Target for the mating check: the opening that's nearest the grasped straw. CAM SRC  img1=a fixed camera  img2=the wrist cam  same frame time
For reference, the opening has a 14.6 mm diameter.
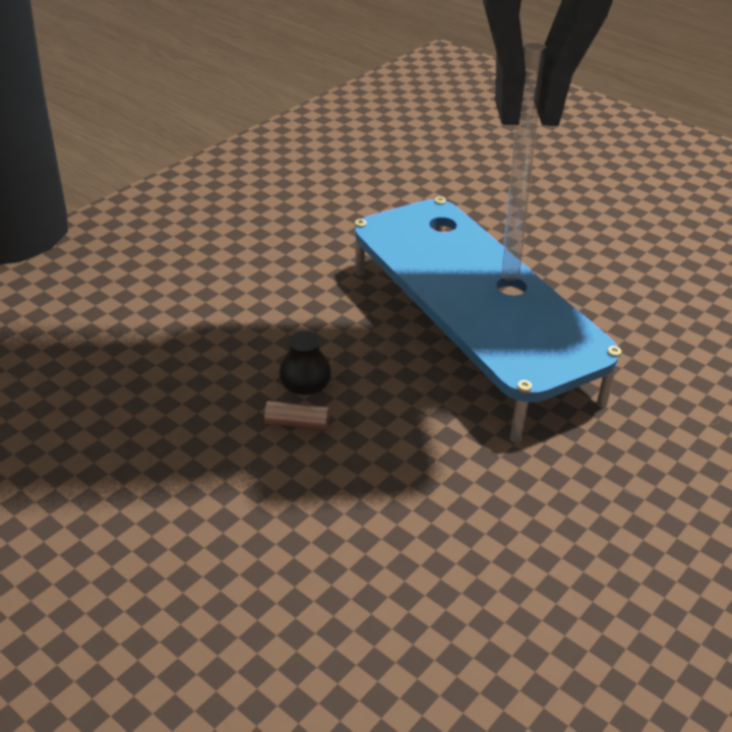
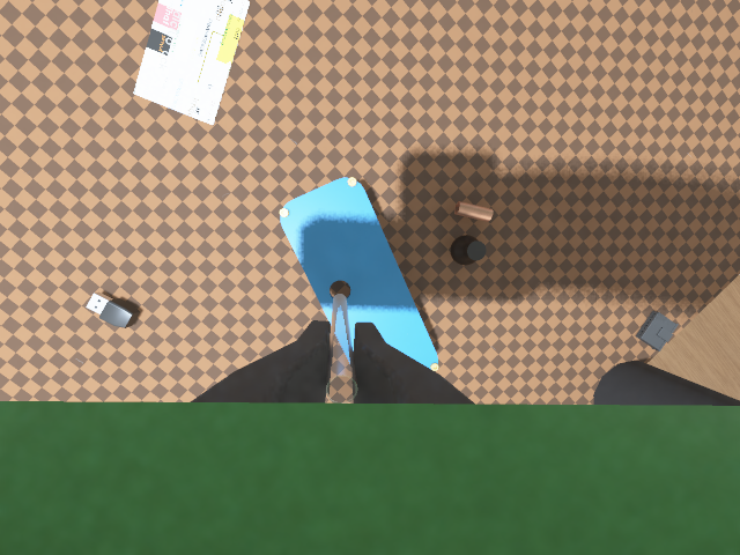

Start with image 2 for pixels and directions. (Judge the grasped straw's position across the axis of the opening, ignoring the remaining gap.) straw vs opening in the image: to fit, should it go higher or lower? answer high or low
high
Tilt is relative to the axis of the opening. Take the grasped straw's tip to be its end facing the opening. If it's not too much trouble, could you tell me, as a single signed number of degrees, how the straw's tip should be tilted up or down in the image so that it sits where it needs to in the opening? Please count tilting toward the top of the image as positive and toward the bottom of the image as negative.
-2°
